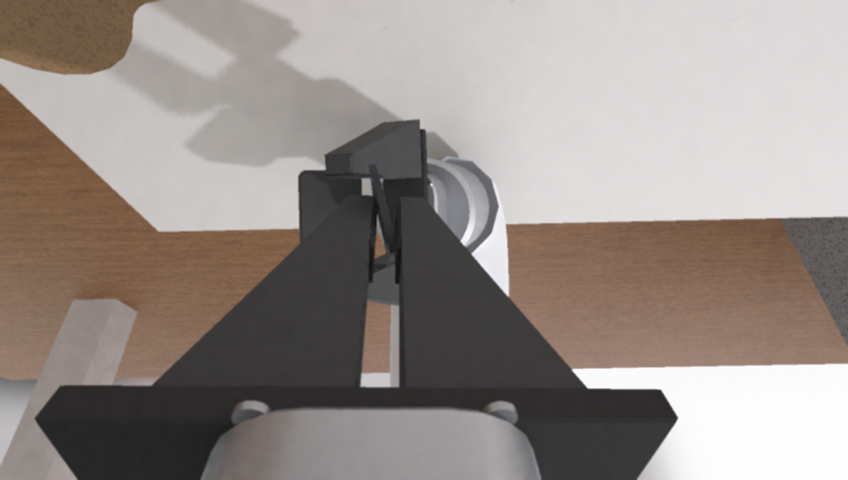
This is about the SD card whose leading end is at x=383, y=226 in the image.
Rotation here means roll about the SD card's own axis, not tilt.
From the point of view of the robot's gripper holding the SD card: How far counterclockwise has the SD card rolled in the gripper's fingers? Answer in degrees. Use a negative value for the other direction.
15.6

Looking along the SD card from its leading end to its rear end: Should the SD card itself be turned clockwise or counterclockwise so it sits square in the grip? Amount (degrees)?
counterclockwise, 15.6°
